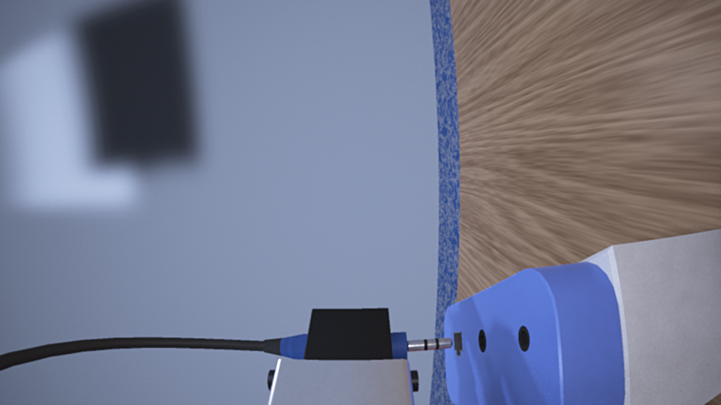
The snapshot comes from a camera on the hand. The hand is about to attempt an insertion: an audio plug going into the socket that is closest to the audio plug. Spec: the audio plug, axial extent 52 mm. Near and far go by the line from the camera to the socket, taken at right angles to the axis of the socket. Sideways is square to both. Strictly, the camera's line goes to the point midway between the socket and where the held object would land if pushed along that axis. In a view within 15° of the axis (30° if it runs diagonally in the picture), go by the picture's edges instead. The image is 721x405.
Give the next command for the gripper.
Swing the audio plug's back end 2.6° to the near side, pivoting on its tip. Shift the audio plug 0.5 mm toward the bottom of the picture and 0.8 mm to the near side. Then slide it straight in.
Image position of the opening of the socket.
(482, 340)
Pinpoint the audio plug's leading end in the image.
(451, 342)
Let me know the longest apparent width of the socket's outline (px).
12 px
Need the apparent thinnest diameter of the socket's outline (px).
4 px
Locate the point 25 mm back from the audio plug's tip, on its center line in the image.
(370, 347)
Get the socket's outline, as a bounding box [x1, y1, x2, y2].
[480, 334, 484, 347]
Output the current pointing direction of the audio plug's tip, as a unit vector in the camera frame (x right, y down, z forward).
[1.00, -0.05, -0.05]
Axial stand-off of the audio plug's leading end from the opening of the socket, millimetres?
9.7 mm
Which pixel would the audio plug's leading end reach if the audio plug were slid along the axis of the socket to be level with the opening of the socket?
(481, 339)
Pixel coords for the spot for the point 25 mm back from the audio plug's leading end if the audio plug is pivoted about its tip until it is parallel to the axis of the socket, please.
(370, 347)
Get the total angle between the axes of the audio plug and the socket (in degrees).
2.6°
